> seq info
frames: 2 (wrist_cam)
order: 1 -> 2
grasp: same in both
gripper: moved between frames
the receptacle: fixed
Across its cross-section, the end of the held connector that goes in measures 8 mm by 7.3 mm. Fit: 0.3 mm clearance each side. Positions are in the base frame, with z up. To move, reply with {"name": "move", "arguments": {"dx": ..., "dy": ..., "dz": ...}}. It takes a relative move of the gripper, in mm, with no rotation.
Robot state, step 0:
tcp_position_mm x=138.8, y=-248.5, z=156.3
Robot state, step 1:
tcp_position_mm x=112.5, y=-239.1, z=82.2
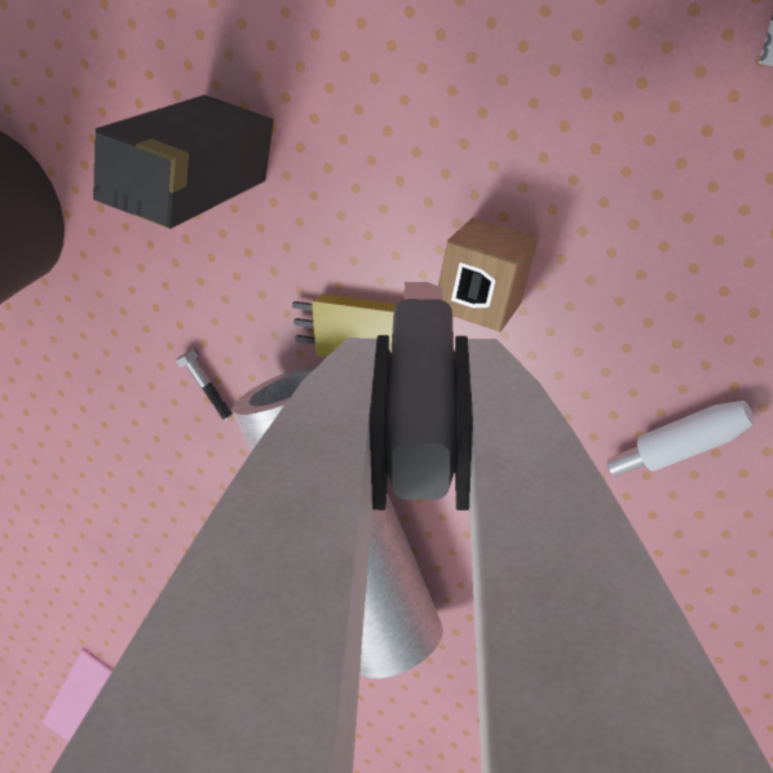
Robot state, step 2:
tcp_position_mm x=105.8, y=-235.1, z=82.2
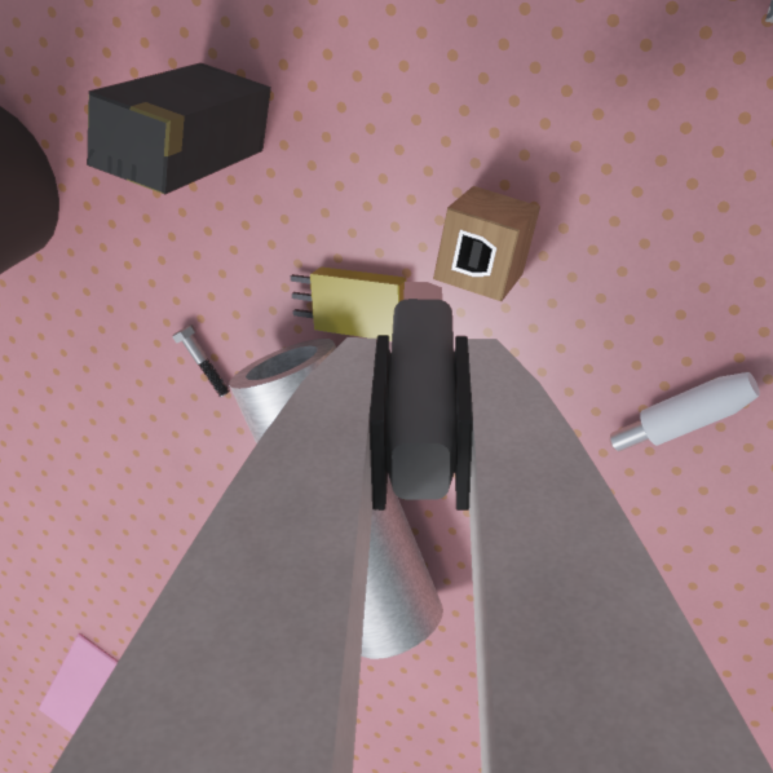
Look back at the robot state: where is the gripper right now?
x=105.8, y=-235.1, z=82.2
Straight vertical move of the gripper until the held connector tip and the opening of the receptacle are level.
{"name": "move", "arguments": {"dx": 0.0, "dy": 0.0, "dz": -36.0}}
